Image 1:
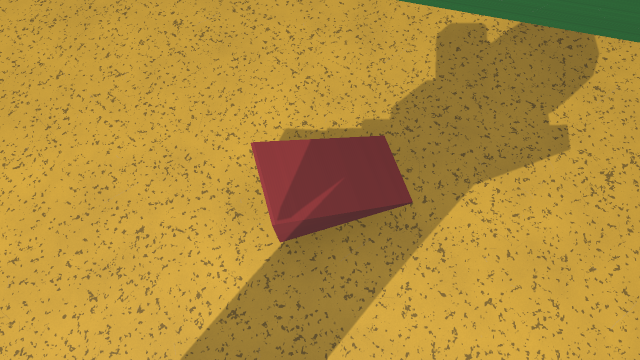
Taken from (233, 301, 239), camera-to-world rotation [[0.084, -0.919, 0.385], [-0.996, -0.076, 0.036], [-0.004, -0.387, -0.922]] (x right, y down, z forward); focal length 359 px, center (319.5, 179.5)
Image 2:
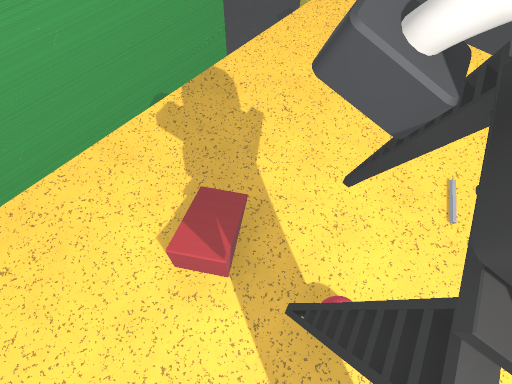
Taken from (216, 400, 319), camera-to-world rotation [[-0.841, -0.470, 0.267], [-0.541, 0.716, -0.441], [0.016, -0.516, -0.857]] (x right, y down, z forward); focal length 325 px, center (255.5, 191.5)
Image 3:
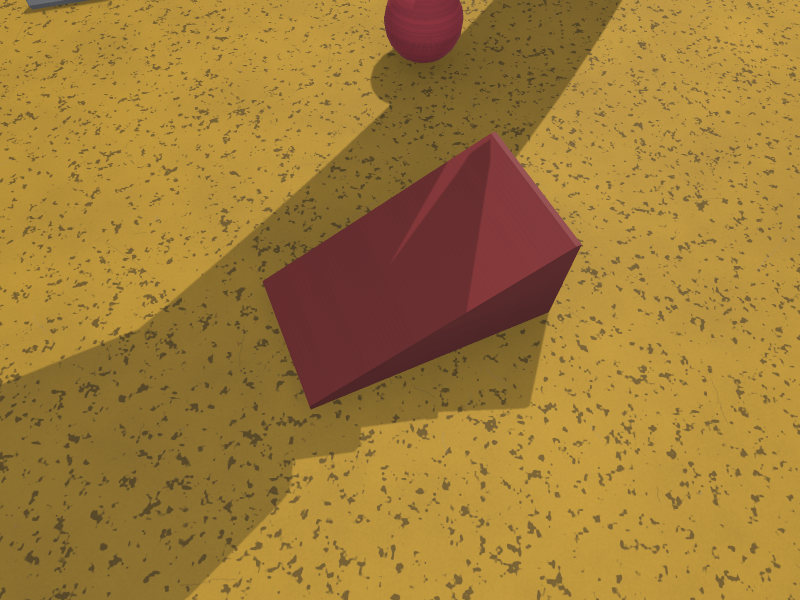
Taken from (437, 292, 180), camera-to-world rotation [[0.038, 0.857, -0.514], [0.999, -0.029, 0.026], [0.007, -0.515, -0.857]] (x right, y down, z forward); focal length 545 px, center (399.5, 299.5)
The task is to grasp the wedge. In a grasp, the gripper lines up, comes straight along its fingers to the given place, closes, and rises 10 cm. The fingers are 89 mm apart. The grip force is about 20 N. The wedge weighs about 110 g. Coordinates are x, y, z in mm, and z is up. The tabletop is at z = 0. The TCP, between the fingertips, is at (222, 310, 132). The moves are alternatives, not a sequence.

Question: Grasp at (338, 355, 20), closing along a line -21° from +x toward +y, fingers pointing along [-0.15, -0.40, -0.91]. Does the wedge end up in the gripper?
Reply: No.

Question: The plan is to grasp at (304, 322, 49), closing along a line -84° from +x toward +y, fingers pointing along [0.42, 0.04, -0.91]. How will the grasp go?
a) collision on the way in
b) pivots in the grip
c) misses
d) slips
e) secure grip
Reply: c
